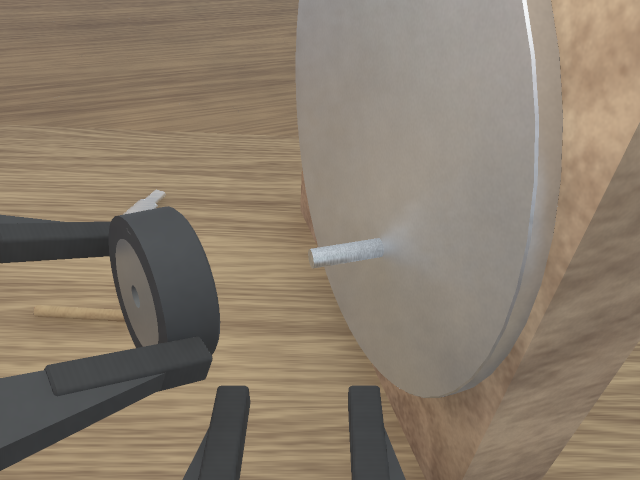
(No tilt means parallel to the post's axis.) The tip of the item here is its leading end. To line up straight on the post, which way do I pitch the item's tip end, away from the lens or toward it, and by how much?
Toward the lens, 18.5°
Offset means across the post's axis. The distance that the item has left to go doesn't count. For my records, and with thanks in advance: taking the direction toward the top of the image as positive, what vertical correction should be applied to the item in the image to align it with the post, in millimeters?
+1 mm
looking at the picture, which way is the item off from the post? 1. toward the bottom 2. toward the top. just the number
1
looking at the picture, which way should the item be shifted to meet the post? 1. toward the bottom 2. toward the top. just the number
2
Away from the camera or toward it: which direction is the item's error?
Away from the camera.
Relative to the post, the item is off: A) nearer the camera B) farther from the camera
B
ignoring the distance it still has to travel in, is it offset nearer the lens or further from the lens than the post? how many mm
further from the lens, 6 mm
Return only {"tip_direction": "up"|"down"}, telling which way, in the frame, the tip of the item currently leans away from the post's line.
{"tip_direction": "up"}
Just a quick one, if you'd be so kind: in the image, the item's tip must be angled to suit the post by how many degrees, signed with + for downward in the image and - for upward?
+6.3°
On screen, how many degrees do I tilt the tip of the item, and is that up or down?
6.3°, down
